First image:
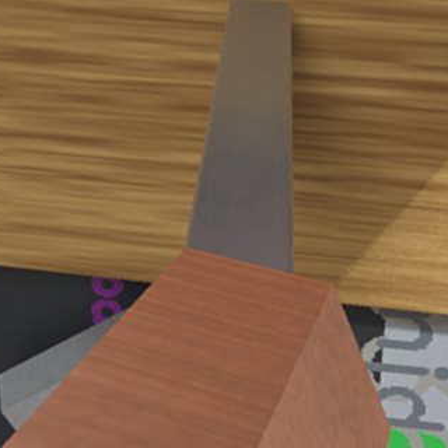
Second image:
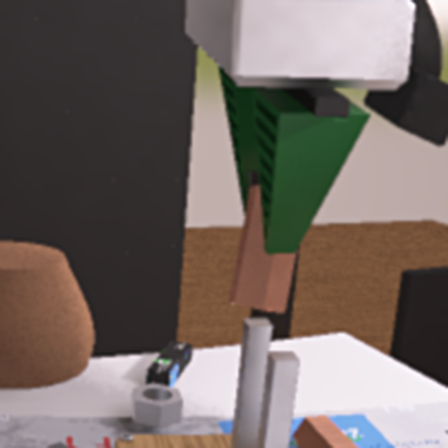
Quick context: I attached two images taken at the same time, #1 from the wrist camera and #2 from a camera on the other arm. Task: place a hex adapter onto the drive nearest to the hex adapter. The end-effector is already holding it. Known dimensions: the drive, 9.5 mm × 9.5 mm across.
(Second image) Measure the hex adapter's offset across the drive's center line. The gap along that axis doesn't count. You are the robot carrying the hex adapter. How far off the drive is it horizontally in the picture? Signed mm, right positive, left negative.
-1 mm
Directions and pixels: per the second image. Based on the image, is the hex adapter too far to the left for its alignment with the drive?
Yes
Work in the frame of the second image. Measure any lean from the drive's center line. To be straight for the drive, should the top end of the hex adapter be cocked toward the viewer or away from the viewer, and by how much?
Toward the viewer, 14.3°
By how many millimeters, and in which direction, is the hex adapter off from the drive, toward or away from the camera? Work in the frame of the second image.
1 mm toward the camera
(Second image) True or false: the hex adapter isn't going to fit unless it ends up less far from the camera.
False
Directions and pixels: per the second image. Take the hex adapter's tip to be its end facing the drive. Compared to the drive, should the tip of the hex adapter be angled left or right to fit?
Right.
